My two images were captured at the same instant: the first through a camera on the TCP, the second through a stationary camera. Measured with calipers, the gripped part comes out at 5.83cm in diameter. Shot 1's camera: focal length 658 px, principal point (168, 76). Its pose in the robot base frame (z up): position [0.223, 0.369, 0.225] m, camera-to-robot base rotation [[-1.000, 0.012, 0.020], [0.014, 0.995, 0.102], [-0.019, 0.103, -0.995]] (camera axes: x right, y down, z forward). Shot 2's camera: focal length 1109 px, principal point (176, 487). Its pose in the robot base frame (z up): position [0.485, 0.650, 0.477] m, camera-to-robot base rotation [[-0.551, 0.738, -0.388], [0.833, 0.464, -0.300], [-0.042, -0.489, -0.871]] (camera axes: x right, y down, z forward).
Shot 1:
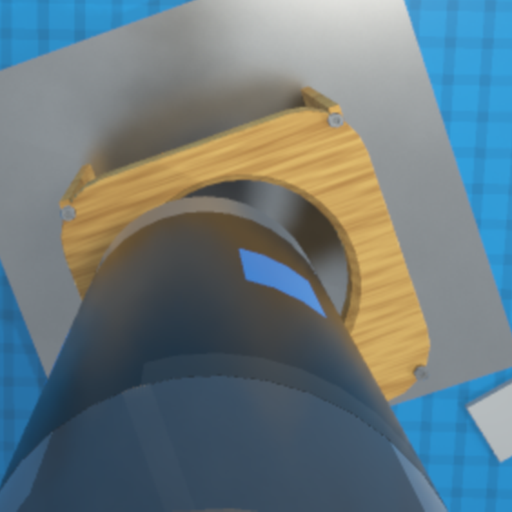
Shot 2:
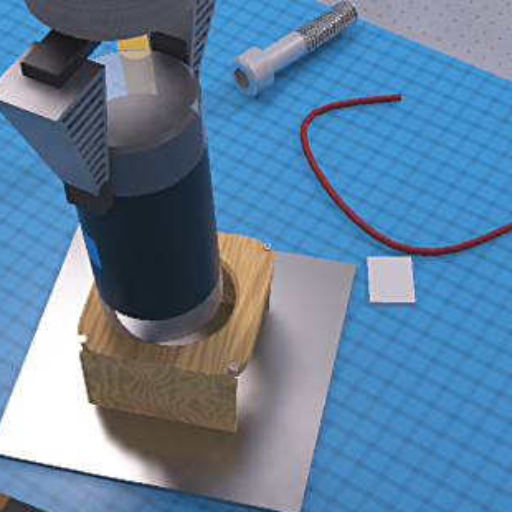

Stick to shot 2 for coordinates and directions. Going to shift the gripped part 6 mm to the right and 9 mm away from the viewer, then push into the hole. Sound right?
Not yet. Swing the gripped part's tail end 3.7° to the right, pivoting on its leading end. Then make that move, and guide it straight in.
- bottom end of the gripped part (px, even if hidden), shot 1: (204, 308)
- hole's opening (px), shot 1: (243, 289)
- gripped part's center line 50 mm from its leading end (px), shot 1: (209, 416)
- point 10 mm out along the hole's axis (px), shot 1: (246, 306)
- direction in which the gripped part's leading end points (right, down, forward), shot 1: [0.04, -0.04, 1.00]
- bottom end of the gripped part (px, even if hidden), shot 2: (162, 295)
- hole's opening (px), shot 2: (174, 293)
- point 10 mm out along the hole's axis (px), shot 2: (173, 280)
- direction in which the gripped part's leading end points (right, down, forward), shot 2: [0.11, 0.51, 0.86]
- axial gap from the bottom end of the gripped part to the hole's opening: 10 mm
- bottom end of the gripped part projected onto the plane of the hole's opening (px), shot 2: (163, 309)
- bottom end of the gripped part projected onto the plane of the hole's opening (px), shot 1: (203, 291)
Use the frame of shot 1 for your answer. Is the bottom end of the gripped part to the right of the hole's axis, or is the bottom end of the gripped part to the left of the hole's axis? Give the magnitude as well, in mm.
left, 11 mm
